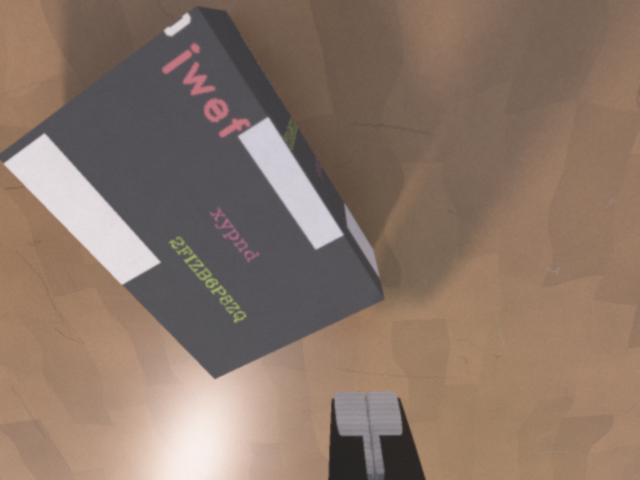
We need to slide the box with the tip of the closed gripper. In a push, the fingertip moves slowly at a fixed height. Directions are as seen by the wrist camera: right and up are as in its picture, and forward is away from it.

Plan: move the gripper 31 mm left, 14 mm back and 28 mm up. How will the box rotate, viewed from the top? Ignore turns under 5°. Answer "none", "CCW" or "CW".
CW
